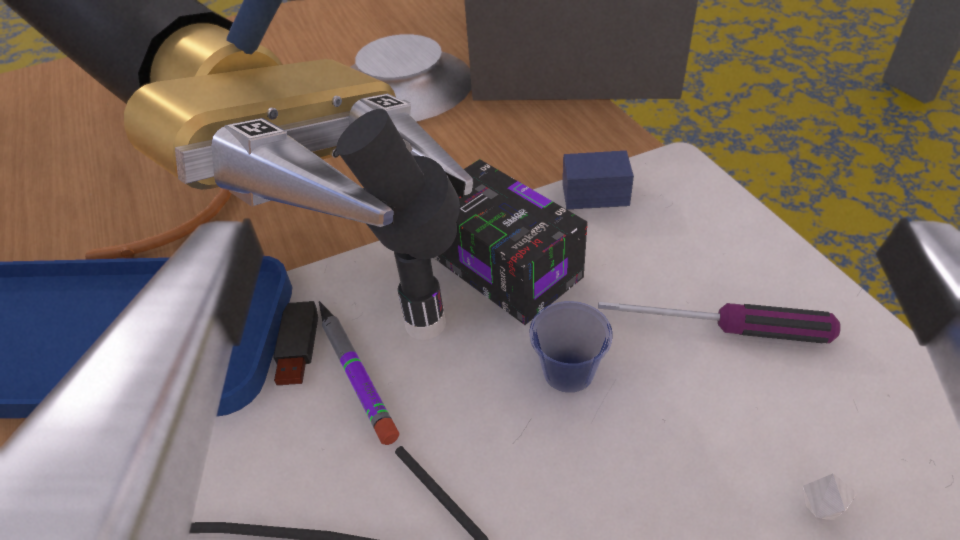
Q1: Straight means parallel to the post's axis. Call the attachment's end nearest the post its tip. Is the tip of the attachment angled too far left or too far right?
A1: Too far right
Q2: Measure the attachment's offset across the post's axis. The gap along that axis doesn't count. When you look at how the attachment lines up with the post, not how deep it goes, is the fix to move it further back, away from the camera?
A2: No
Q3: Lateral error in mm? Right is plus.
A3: 9 mm
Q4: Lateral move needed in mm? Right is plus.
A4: -9 mm
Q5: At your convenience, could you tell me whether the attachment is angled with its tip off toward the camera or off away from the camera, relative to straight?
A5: Away
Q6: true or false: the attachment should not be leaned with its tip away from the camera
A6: true
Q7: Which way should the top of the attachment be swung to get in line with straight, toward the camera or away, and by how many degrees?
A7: Away from the camera, 12°
